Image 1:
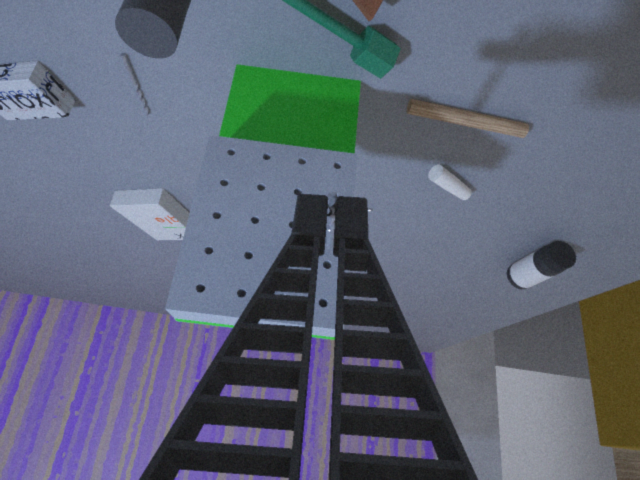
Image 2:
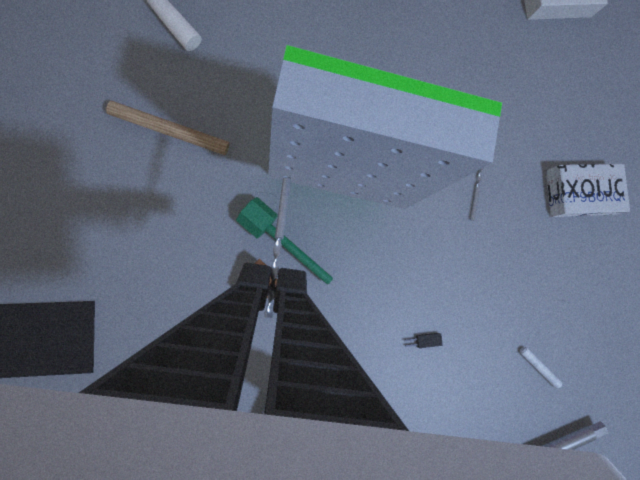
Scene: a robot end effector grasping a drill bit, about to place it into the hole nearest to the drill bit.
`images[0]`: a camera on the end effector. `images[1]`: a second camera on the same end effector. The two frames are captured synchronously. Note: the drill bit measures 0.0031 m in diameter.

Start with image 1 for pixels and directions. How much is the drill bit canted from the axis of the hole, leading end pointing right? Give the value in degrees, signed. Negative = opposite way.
4
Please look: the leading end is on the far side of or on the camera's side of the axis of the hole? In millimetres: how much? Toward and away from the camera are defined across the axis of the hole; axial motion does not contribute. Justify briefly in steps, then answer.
Image 1: leading end at (330, 246), hole at (327, 264)
Image 2: leading end at (287, 178), hole at (295, 143)
Let g be the gap along the axis, d the offset away from image 1's camera, and s the offset to the right in image 1
s ≈ -0.3 mm
In image 1 it looks 7.6 mm out along the axis: 0.36 g + 0.93 d = 7.6
In image 2 it looks 13.4 mm out along the axis: 0.95 g + 0.32 d - 0.04 s = 13.4
Solving: g = 13.0 mm, d = 3.1 mm
Final answer: Far side, 3.1 mm
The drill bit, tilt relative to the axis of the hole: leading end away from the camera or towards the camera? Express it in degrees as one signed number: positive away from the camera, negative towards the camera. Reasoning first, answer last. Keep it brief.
Leading end at (330, 246)
50 mm back along its center line: (331, 197)
If it were straight, that would be at (345, 183)
The difference has a component of 16.3 px towards the camera
At about 2.82 px/mm, that's 16.3 / 2.82 = 5.8 mm
Its rear end leans asin(5.8 / 50) = 7° that way, so its leading end points away from the camera
Final answer: 7
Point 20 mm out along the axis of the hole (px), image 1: (331, 246)
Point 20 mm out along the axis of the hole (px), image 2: (283, 194)
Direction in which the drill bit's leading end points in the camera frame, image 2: [0.11, -0.97, 0.22]
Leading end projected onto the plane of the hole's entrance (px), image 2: (294, 146)
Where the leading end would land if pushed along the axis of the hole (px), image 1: (328, 258)
